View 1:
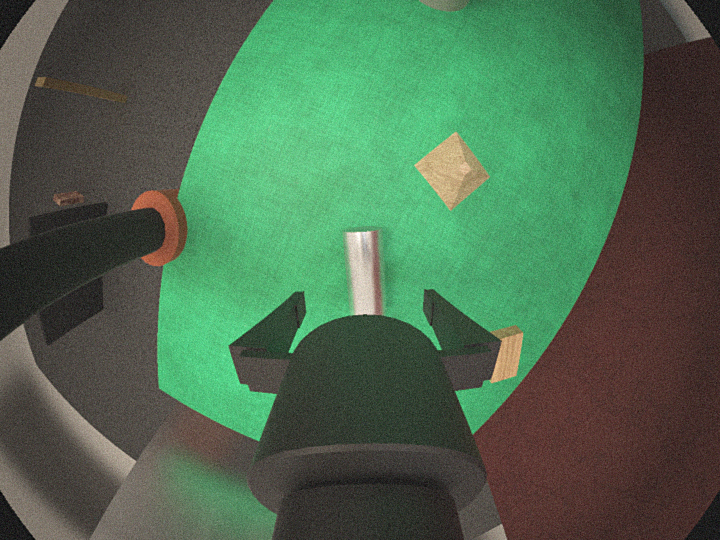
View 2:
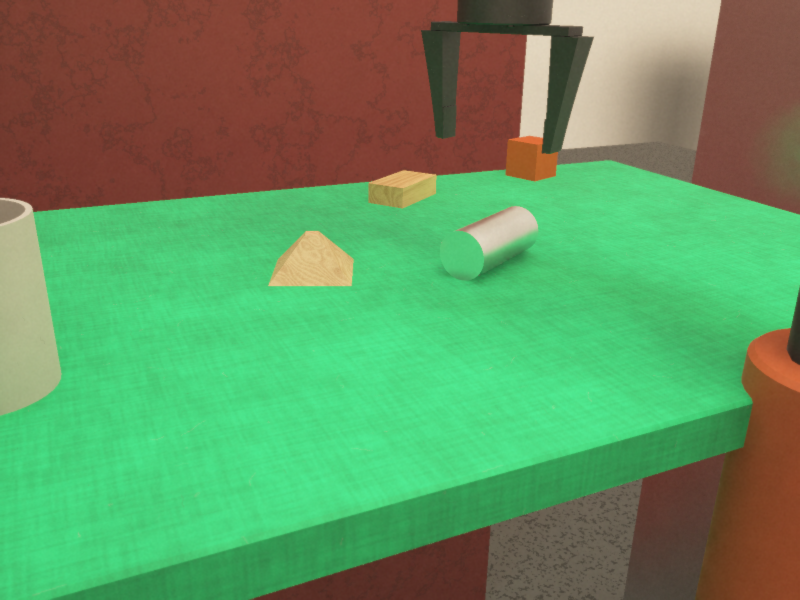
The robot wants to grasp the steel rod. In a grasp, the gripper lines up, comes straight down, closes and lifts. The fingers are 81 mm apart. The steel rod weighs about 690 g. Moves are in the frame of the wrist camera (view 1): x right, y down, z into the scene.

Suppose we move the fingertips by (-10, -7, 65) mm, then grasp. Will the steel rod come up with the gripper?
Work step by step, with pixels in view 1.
Open fingertips: (308, 286) and (396, 284)
Their height above the table: 28 mm
Way in: clear.
The fingers overlap it by 9 mm from their tips.
They meet a corner or a slope.
That's too steep for friction to hold.
Answer: No

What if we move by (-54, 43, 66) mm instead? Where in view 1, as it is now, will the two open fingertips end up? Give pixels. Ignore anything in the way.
(267, 336) and (349, 337)

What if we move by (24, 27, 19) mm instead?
(342, 333) and (445, 330)

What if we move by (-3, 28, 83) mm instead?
(319, 319) and (399, 317)

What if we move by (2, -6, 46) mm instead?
(318, 288) and (413, 286)
